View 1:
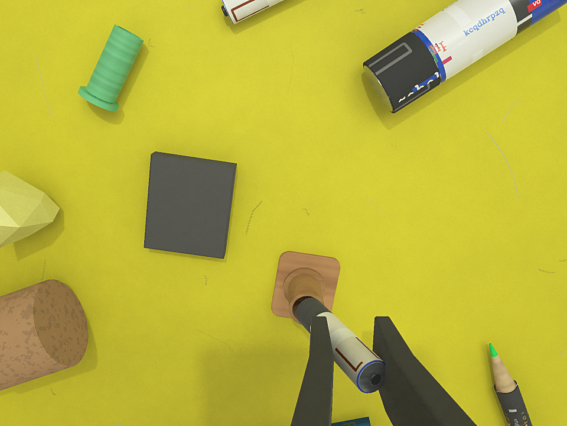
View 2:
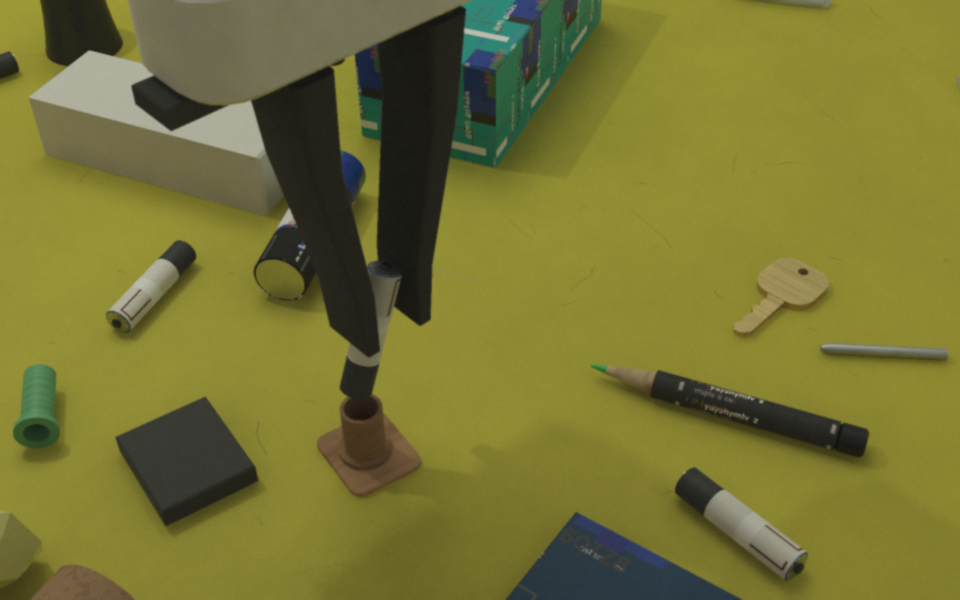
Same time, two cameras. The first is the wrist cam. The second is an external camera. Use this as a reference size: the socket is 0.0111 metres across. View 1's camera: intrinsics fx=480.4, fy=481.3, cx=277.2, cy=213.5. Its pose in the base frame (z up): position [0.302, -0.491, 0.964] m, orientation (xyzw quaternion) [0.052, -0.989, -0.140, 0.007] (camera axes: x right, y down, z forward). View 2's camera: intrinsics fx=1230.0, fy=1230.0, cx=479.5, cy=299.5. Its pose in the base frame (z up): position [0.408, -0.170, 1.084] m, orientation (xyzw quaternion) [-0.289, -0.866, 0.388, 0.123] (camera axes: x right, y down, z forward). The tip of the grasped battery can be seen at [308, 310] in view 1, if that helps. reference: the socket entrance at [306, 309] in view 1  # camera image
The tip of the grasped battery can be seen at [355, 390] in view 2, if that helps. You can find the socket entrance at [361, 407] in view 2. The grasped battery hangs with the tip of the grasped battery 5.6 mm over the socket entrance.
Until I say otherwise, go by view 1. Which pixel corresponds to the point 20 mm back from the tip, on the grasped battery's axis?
[334, 336]

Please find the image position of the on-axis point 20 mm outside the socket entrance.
[310, 337]

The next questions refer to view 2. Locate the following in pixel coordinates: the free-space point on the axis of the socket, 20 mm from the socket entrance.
[356, 362]

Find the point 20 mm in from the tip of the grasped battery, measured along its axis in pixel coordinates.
[368, 336]

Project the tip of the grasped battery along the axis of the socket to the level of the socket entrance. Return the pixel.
[357, 403]

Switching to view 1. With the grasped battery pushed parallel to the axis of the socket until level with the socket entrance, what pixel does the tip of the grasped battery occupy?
[307, 303]

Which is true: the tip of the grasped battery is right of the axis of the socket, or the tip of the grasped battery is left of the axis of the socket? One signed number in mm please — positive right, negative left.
+1

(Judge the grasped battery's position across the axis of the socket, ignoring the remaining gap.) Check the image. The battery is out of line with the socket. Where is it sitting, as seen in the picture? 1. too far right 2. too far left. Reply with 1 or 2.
1

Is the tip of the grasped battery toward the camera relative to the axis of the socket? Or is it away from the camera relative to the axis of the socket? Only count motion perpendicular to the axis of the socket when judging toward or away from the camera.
Toward

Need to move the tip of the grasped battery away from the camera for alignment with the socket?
Yes

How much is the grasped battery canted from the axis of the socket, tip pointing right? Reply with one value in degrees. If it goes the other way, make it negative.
-21
